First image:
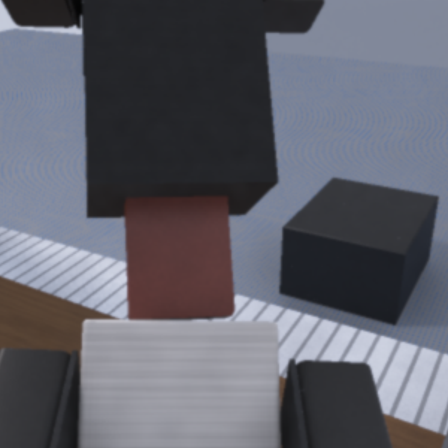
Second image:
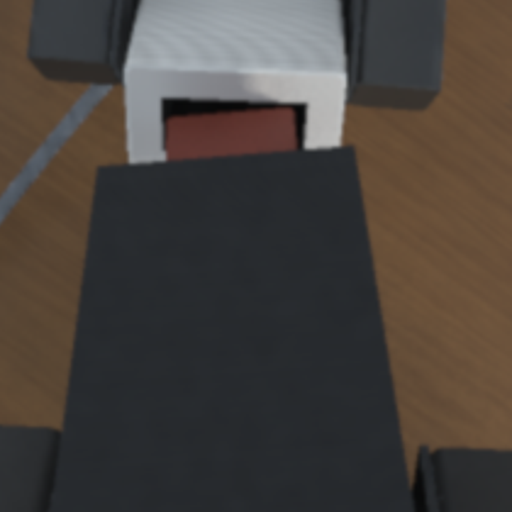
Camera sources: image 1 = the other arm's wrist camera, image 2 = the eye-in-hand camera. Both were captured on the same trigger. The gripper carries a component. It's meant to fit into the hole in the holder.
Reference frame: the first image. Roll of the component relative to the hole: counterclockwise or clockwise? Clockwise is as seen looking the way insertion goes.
Counterclockwise
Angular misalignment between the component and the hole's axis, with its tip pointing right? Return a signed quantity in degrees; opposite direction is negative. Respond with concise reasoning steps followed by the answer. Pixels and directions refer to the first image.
Tip at (180, 319)
50 mm back along its center line: (167, 44)
If it were straight, that would be at (183, 42)
The difference has a component of 16.4 px left
At about 5.44 px/mm, that's 16.4 / 5.44 = 3.0 mm
Its rear end leans asin(3.0 / 50) = 3° that way, so its tip points right
Final answer: +3
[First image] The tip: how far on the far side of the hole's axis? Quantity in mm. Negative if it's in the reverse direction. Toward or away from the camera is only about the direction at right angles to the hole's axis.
0.0
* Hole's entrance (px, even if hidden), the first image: (179, 323)
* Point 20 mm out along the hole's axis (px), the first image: (181, 206)
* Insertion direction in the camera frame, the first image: [-0.01, 0.98, -0.22]
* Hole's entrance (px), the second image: (233, 127)
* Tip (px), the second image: (232, 130)
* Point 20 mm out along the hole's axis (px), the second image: (226, 222)
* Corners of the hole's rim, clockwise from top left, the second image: (162, 98), (305, 104), (302, 155), (164, 149)
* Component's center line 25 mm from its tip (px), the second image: (234, 255)
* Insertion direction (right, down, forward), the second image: [0.05, -0.62, 0.78]
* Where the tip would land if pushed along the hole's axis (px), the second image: (232, 127)
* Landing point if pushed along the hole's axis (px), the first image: (180, 323)
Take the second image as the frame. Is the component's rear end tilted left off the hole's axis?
No
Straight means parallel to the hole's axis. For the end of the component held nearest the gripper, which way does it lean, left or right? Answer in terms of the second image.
right
